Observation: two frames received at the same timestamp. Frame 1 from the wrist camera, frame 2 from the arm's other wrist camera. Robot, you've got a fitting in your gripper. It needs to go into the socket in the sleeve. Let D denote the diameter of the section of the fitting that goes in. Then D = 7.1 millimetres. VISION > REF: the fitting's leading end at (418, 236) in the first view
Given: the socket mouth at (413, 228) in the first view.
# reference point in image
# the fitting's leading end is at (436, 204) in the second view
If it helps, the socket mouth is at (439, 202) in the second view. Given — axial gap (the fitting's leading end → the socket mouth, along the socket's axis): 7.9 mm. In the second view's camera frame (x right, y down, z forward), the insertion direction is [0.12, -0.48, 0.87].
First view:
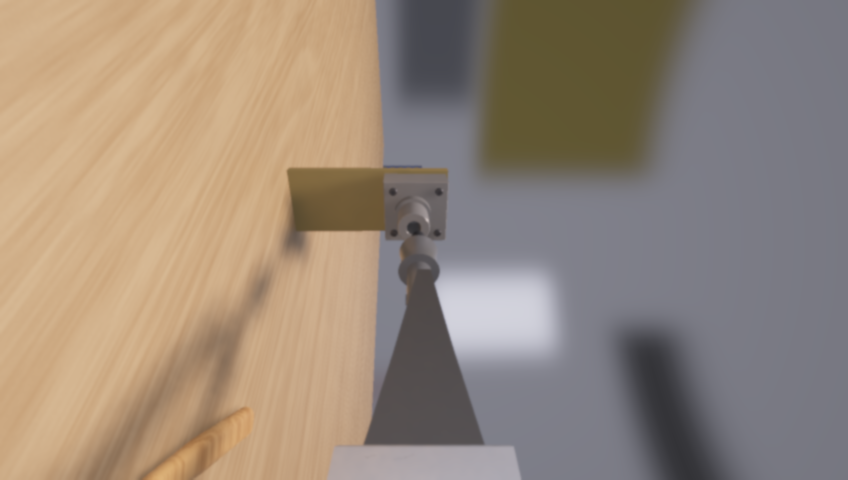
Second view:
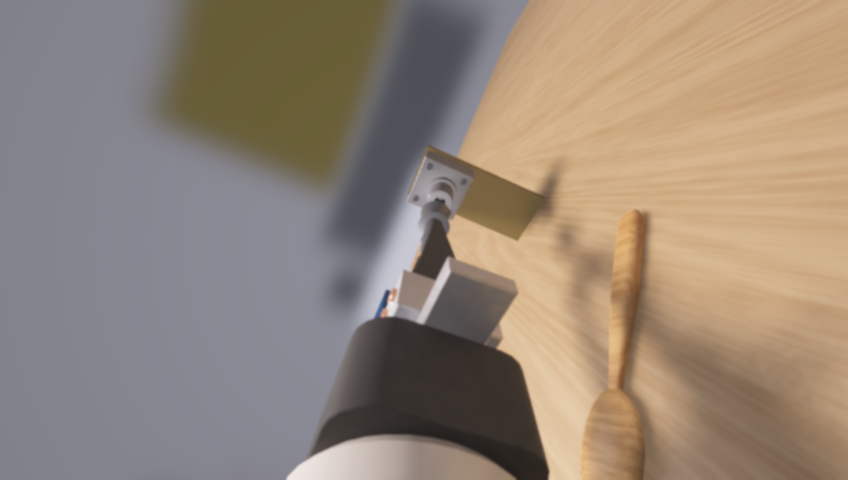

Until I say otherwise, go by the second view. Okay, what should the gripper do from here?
Shift the fitting 1.7 mm to the right and 1.5 mm further from the camera. Then push it straight in.
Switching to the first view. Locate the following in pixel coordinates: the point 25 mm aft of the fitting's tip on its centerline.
(418, 261)
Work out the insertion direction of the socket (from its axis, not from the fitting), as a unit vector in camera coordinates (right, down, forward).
[-0.06, -0.45, 0.89]
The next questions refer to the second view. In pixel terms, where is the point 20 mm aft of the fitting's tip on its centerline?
(435, 217)
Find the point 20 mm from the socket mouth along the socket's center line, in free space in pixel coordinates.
(437, 214)
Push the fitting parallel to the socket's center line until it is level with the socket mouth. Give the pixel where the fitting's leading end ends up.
(437, 200)
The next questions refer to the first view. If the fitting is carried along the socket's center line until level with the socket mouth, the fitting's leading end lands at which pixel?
(417, 230)
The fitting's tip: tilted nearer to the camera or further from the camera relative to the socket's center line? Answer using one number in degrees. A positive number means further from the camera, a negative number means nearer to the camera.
-1
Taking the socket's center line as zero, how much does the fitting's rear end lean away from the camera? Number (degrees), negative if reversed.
1
